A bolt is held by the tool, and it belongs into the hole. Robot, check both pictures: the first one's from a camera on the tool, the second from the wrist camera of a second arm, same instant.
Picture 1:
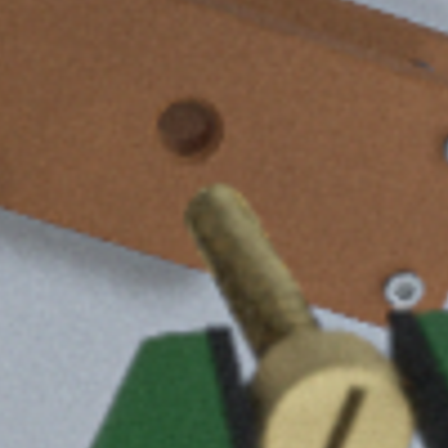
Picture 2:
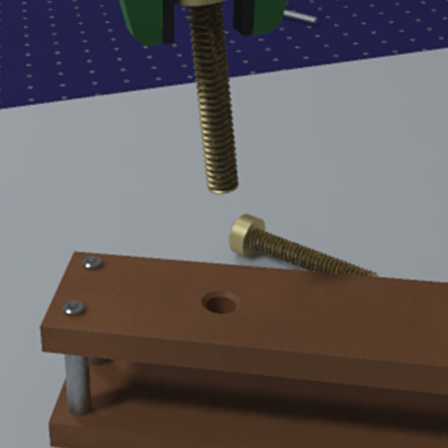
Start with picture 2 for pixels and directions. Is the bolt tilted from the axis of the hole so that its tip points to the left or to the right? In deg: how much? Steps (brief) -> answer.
Tip at (223, 187)
30 mm back along its center line: (207, 30)
If it were straight, that would be at (228, 28)
The difference has a component of 21.1 px to the left
At about 5.97 px/mm, that's 21.1 / 5.97 = 3.5 mm
Its rear end leans asin(3.5 / 30) = 7° that way, so its tip points to the right
=> Right, 7°
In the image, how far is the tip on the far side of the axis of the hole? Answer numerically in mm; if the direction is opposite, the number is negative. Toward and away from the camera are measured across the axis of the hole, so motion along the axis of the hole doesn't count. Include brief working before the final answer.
Picture 2: tip at (223, 187), hole at (221, 302)
Picture 1: tip at (215, 213), hole at (186, 130)
Let g be the gap along the axis, d the offset away from picture 2's camera, and s the offset to the right in picture 2
s ≈ -0.4 mm
In picture 2 it looks 21.2 mm out along the axis: 0.82 g + 0.57 d = 21.2
In picture 1 it looks 7.9 mm out along the axis: 0.32 g + 0.83 d - 0.45 s = 7.9
Solving: g = 26.5 mm, d = -0.9 mm
=> -0.9
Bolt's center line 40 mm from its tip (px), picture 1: (334, 427)
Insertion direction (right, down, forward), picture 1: [-0.05, -0.29, 0.96]
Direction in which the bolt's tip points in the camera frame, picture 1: [-0.16, -0.30, 0.94]
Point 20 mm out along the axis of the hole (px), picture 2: (224, 215)
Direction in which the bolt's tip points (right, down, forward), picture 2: [0.15, 0.85, 0.50]
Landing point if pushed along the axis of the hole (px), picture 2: (218, 304)
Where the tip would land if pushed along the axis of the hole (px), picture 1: (192, 123)
